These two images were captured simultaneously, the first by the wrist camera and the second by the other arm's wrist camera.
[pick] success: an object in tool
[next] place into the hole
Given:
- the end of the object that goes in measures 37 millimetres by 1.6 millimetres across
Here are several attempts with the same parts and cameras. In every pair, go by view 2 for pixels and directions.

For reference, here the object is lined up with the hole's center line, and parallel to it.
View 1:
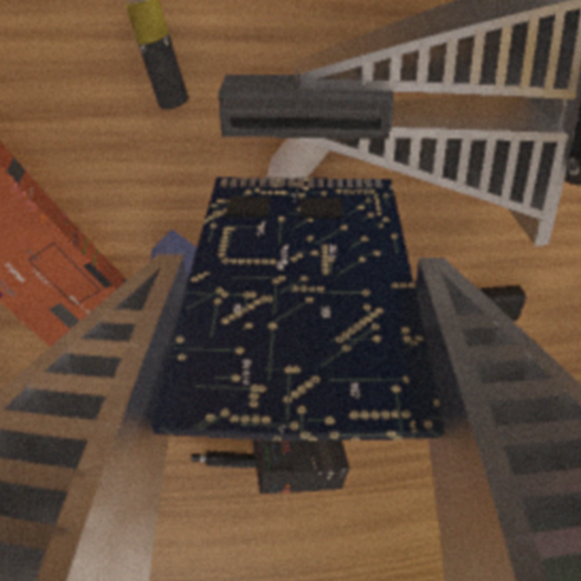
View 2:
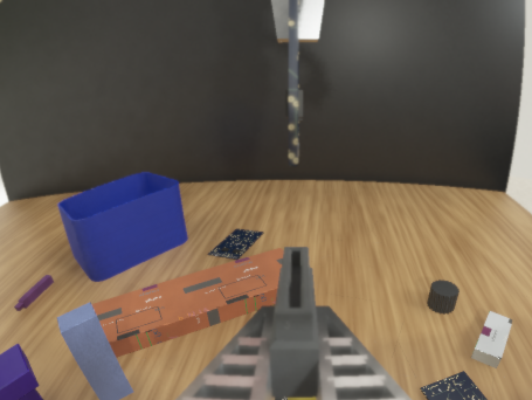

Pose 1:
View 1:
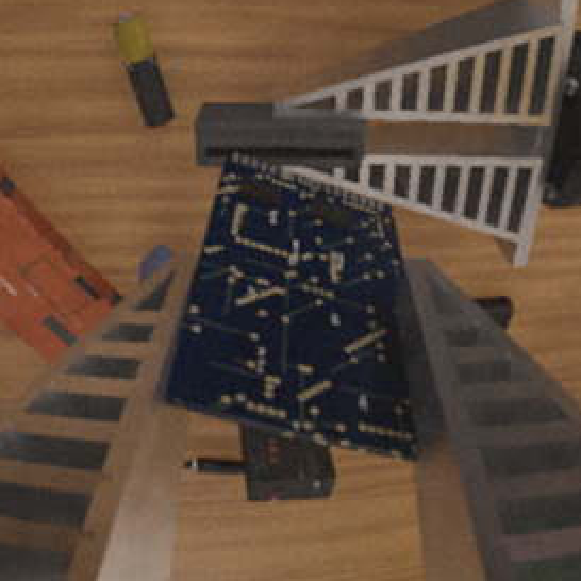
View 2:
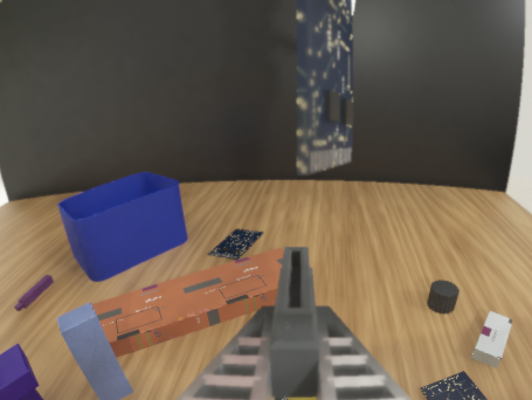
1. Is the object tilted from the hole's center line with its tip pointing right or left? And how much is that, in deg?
0°
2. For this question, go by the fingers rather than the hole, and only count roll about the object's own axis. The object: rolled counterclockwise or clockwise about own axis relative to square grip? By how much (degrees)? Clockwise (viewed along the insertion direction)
clockwise, 20°
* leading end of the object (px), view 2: [330, 167]
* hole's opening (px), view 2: [295, 271]

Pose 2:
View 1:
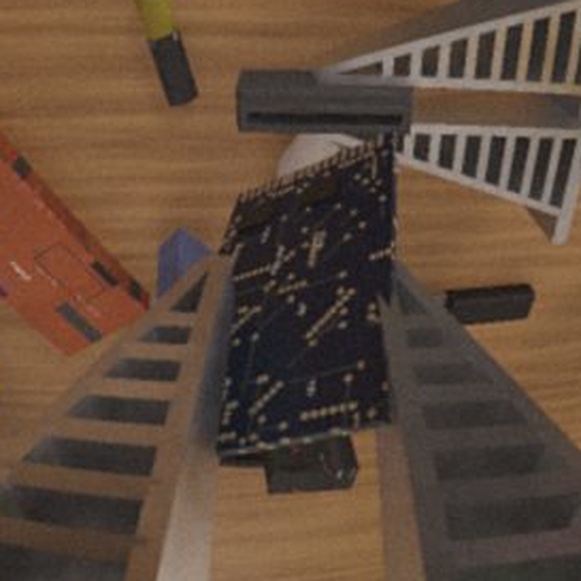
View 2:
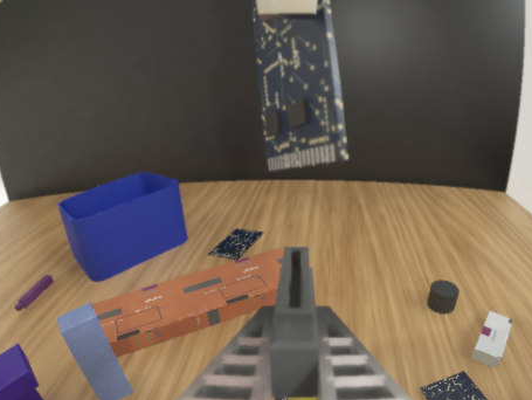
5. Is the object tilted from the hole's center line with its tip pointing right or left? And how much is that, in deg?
right, 6°
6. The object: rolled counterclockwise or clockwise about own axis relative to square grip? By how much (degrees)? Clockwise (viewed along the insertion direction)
counterclockwise, 30°
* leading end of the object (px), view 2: [300, 167]
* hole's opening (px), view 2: [295, 271]

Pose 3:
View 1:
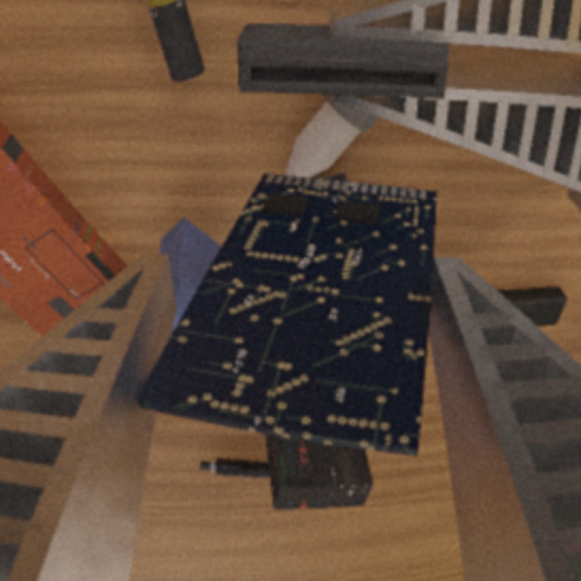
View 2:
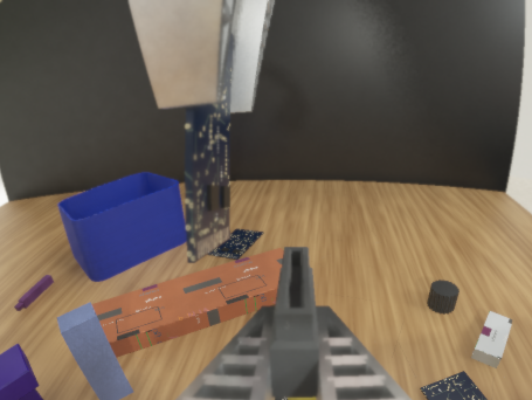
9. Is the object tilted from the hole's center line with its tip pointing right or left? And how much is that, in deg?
left, 2°
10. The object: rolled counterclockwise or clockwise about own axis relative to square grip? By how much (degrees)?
0°
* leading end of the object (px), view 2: [213, 248]
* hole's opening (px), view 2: [295, 271]

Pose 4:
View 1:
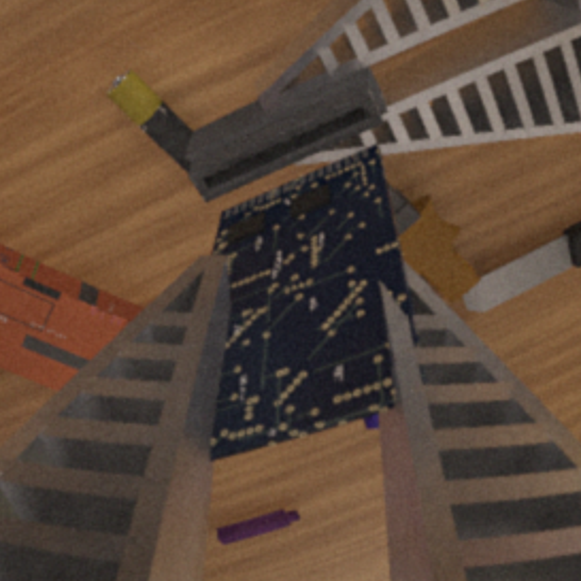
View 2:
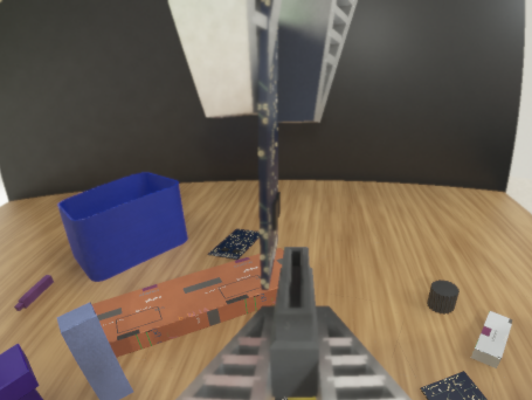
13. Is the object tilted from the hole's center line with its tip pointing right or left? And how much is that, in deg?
left, 1°
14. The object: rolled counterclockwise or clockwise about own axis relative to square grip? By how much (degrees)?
counterclockwise, 27°
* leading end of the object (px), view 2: [271, 260]
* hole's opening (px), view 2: [295, 271]

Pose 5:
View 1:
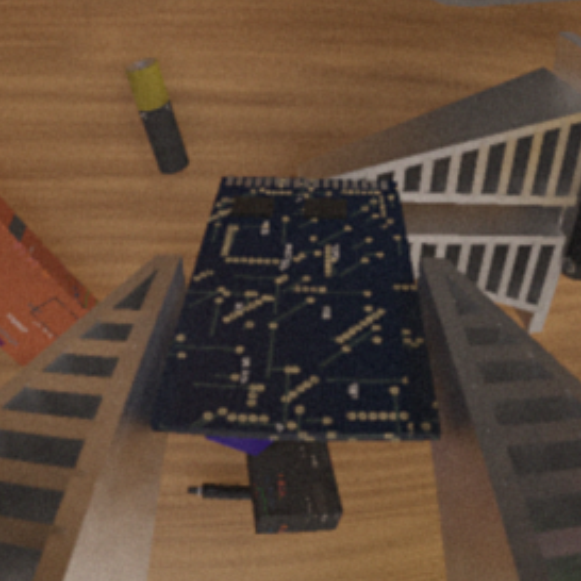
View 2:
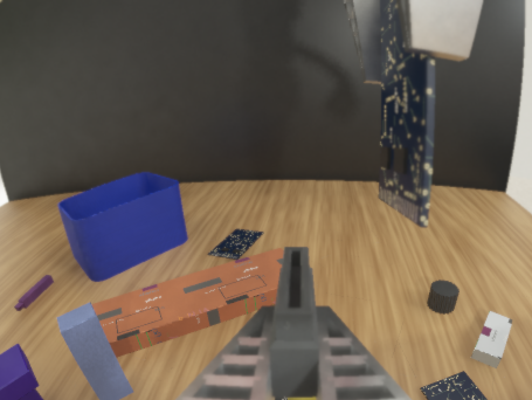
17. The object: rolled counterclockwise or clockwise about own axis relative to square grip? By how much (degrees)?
0°
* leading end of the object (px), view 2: [398, 210]
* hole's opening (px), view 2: [295, 271]
